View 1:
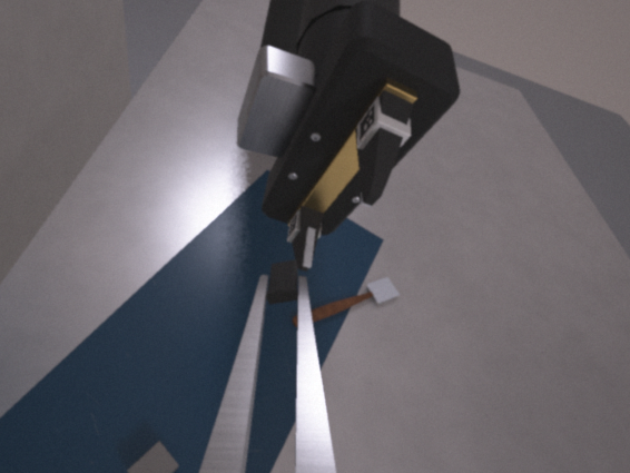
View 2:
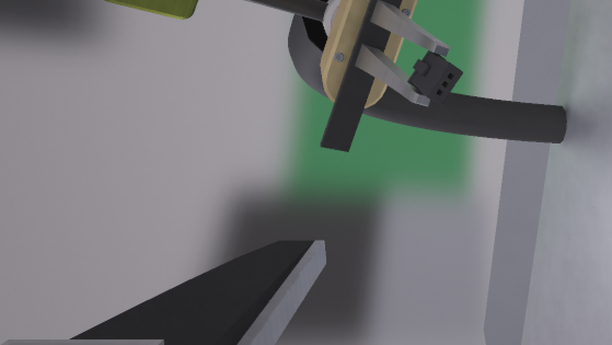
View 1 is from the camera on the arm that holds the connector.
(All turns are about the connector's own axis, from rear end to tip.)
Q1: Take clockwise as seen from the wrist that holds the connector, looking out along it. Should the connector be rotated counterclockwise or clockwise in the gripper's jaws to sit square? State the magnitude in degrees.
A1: Clockwise, 14.8°
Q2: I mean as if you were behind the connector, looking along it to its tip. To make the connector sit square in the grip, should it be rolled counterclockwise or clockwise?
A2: Clockwise
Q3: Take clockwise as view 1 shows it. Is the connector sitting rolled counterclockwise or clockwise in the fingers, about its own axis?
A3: Counterclockwise
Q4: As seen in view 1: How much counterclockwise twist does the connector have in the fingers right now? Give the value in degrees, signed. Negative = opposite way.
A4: 14.8
